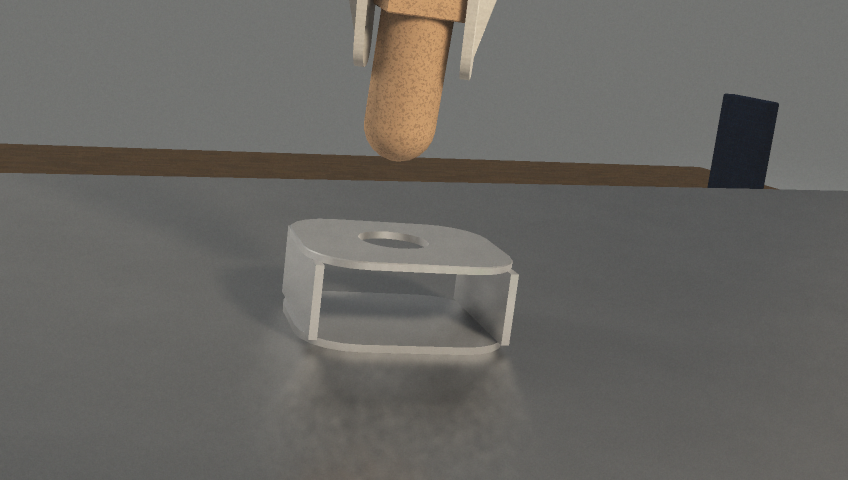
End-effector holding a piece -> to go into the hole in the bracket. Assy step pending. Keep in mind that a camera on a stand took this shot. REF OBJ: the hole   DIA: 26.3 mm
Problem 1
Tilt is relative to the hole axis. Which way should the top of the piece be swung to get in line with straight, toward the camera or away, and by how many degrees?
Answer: Away from the camera, 4°

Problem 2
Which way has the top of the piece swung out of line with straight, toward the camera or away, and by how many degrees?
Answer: Toward the camera, 4°

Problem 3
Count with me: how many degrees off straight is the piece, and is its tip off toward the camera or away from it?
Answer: 4 degrees, away from the camera.

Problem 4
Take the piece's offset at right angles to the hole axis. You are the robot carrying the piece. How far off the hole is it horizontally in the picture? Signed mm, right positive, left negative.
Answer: -3 mm

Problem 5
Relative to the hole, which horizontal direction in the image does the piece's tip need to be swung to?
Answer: Right

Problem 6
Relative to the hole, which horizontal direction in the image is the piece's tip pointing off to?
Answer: Left
